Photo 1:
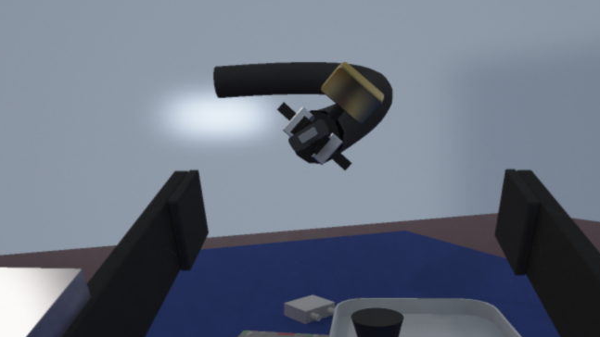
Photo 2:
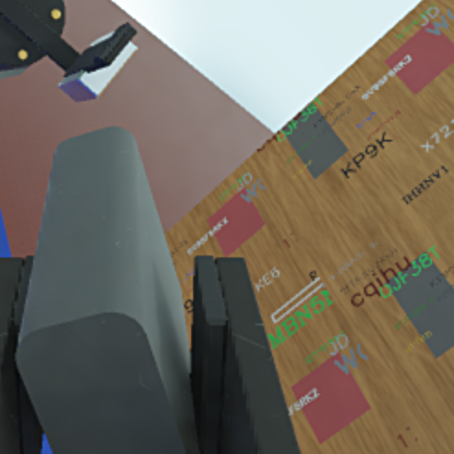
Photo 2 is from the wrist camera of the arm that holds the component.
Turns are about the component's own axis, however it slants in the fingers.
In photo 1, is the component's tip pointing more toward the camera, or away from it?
toward
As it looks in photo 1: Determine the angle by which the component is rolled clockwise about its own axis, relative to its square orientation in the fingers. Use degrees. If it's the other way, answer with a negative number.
16.5
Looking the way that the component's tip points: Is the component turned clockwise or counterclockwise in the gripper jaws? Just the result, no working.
counterclockwise
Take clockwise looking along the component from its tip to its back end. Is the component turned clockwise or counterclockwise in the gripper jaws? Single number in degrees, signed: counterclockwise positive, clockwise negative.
-16.5
